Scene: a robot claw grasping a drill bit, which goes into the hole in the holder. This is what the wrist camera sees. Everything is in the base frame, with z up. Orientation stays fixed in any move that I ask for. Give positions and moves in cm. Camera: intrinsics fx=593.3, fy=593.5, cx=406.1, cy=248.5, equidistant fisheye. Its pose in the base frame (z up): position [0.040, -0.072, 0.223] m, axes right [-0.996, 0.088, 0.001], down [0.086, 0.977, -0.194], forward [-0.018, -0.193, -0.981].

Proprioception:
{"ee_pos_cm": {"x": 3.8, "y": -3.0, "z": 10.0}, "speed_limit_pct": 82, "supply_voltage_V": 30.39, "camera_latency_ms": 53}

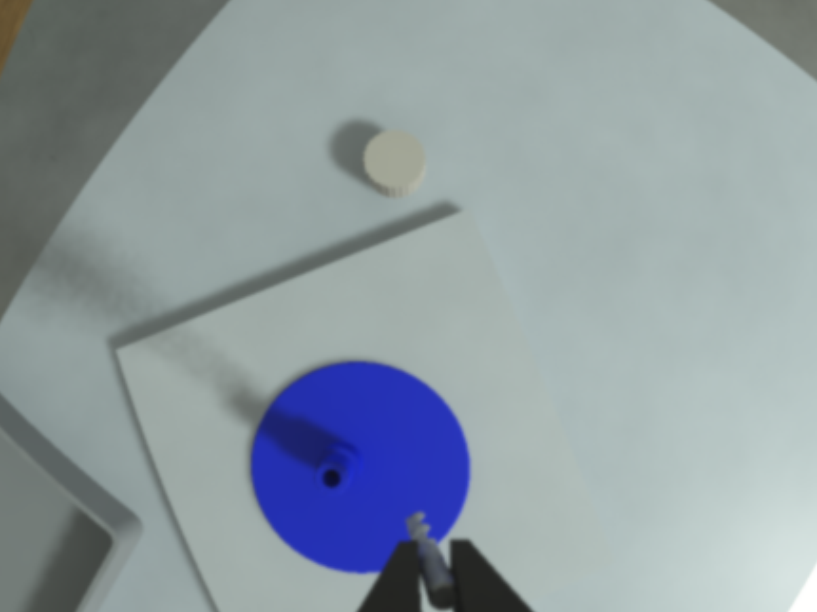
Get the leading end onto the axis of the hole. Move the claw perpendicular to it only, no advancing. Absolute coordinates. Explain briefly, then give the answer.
Now at {"x": 3.8, "y": -3.0, "z": 10.0}
Move by {"x": 2.4, "y": -1.0, "z": 0.0}
x: 3.8 + 2.4 = 6.2
y: -3.0 - 1.0 = -4.0
z: 10.0 + 0.0 = 10.0
Answer: {"x": 6.2, "y": -4.0, "z": 10.0}
